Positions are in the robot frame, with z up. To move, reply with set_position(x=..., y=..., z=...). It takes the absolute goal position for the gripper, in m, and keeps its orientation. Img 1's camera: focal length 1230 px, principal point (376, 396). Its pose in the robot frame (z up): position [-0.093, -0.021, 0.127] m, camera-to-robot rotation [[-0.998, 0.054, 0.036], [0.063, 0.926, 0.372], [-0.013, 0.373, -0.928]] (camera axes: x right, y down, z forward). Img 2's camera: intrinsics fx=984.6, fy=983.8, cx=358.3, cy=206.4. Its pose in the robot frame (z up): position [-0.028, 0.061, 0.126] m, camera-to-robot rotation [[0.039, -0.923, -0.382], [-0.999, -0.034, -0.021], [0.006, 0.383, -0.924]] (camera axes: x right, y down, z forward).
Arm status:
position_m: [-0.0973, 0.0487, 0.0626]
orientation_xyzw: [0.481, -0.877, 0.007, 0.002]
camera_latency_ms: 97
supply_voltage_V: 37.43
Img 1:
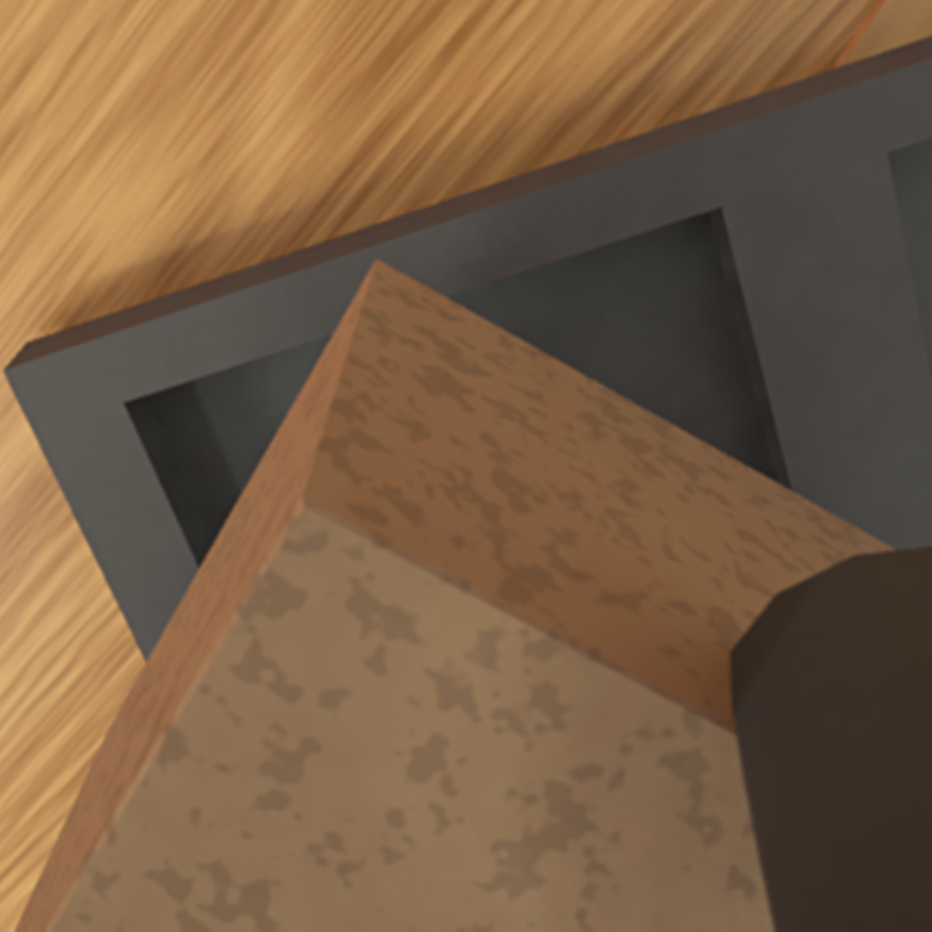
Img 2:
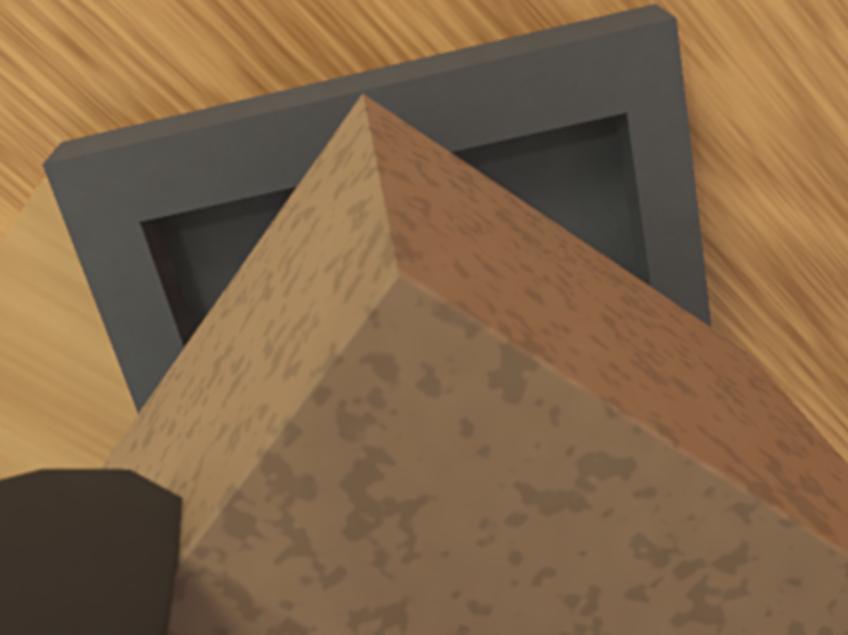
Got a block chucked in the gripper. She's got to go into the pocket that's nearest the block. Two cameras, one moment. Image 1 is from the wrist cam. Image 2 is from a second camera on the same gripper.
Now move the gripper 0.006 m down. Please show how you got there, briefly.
Now at [-0.0973, 0.0487, 0.0626]
Move by [0.0000, 0.0000, -0.0060]
x: -0.0973 + 0.0000 = -0.0973
y: 0.0487 + 0.0000 = 0.0487
z: 0.0626 - 0.0060 = 0.0566
Answer: set_position(x=-0.0973, y=0.0487, z=0.0566)
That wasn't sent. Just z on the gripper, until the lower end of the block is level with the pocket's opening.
set_position(x=-0.0973, y=0.0487, z=0.0503)
